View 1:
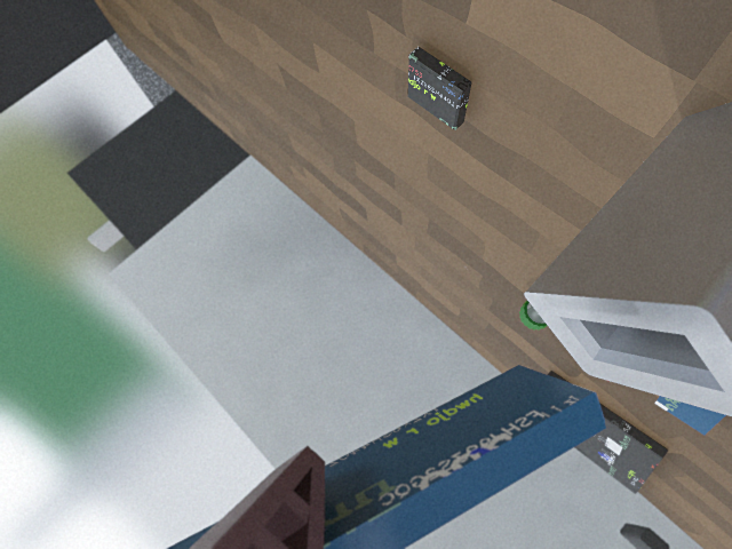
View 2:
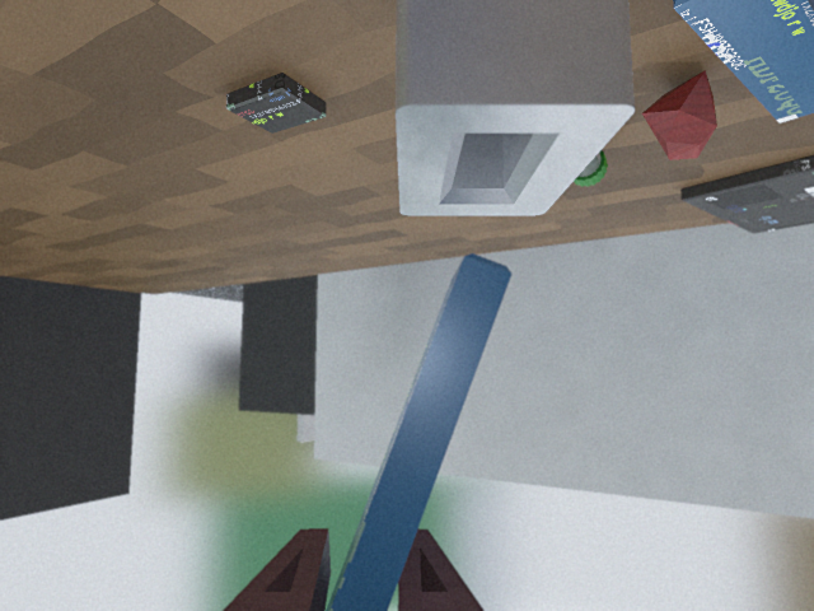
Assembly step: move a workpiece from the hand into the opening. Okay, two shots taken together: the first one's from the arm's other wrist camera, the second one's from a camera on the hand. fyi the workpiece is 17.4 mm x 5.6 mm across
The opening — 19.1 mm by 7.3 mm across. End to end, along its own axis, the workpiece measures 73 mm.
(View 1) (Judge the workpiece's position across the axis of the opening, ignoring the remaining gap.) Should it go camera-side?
Yes.

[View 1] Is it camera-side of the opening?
No.

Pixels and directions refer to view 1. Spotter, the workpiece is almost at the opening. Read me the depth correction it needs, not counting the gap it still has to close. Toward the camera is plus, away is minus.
+3.6 mm

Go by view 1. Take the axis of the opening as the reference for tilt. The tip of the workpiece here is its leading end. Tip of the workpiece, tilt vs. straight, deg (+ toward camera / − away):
-13.0°

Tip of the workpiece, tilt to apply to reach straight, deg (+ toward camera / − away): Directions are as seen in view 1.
13.0°

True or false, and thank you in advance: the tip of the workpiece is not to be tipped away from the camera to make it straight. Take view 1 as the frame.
True

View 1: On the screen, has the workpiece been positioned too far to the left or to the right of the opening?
It has been positioned too far to the left.

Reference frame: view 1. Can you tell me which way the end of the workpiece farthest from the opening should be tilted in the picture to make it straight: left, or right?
Right
